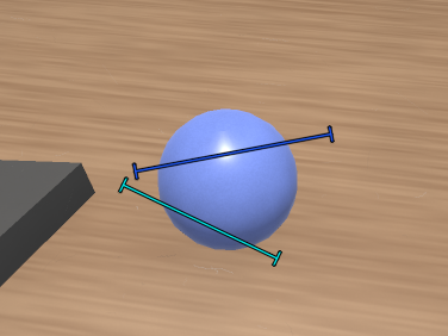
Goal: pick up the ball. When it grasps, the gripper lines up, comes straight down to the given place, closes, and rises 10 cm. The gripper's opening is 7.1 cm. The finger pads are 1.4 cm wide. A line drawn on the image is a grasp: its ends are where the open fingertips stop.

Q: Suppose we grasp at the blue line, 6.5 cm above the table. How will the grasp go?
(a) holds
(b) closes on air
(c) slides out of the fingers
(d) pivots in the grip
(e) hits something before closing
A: b
